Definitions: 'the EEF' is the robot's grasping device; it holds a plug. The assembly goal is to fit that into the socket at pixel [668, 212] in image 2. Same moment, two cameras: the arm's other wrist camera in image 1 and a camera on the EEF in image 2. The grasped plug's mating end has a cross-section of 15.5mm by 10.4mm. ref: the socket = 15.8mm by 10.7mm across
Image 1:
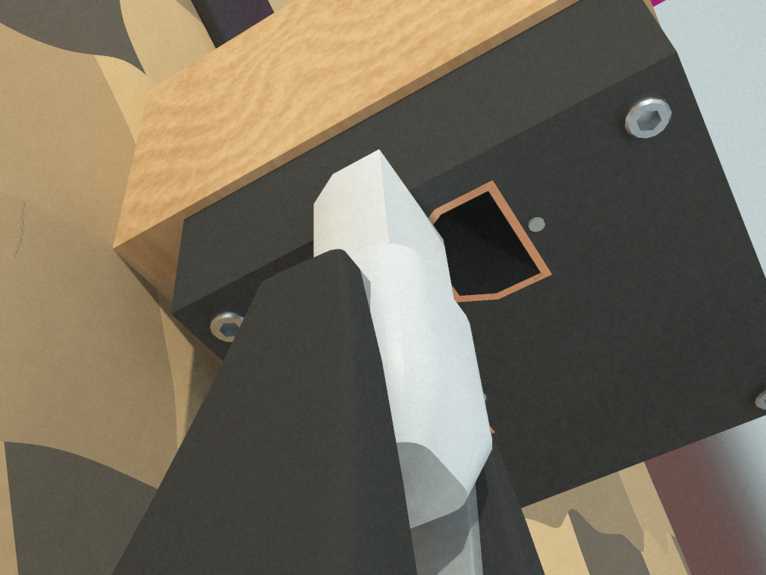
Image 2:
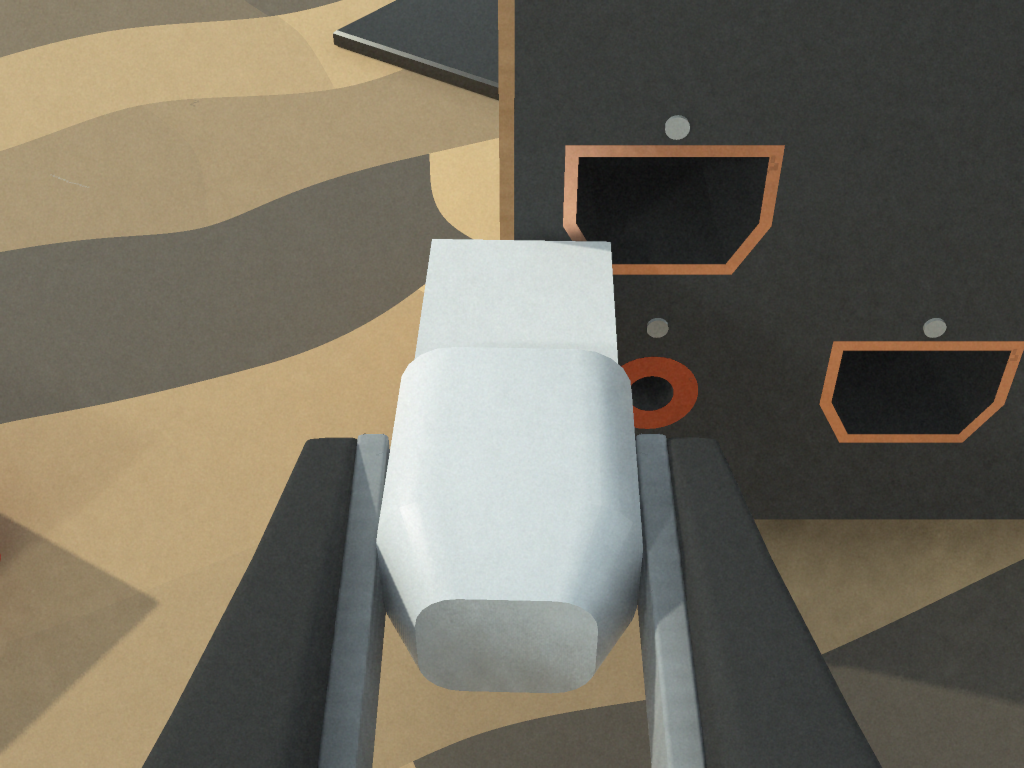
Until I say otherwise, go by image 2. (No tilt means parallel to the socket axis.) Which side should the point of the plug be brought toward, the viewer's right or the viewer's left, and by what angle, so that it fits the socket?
The viewer's left, 2°
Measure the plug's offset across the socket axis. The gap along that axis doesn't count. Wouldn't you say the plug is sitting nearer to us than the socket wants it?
No
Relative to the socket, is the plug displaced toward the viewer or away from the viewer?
Away from the viewer
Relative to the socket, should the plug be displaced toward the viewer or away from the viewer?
Toward the viewer
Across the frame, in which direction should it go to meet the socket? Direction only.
right
